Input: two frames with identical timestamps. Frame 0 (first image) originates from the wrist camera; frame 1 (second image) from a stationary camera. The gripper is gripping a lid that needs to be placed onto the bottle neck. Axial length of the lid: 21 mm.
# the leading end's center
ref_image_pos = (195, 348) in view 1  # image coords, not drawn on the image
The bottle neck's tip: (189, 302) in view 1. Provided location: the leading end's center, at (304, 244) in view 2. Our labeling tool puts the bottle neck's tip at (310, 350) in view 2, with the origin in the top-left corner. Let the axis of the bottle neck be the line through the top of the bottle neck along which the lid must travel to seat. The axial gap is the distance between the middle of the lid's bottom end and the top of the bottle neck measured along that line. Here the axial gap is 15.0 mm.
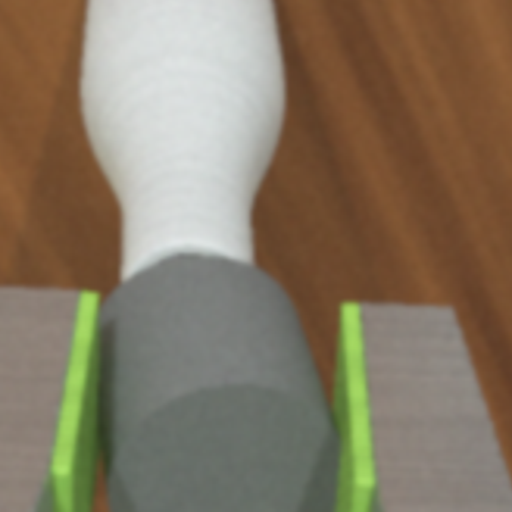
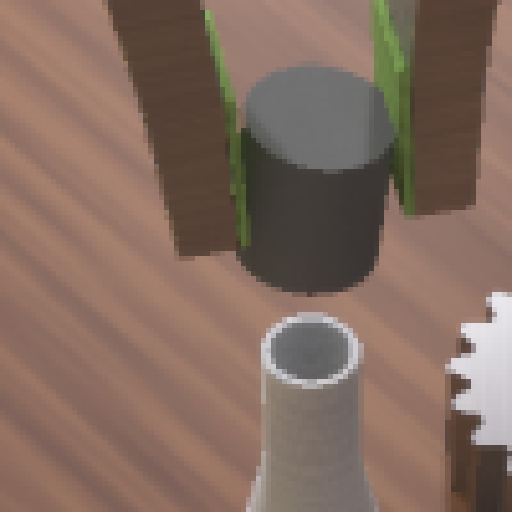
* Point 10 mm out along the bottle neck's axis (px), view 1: (191, 357)
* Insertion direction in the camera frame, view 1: [-0.07, -0.59, 0.80]
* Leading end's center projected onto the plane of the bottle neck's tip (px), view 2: (305, 327)
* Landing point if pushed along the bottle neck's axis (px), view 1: (192, 265)

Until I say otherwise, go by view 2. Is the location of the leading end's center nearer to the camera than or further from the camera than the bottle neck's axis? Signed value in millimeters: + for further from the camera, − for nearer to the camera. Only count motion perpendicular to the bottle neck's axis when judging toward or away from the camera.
3.9

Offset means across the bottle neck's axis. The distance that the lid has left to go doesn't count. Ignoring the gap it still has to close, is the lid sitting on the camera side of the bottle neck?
No

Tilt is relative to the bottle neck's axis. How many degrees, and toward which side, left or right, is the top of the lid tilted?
6 degrees, right

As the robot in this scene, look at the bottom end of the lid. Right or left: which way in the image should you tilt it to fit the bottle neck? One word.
right

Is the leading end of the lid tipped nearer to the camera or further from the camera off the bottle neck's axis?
Nearer

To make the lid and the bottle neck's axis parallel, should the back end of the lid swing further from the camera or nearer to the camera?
Nearer

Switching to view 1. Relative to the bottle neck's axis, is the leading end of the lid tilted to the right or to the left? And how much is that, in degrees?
Left, 6°

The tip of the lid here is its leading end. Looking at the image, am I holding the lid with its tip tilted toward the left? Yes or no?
Yes
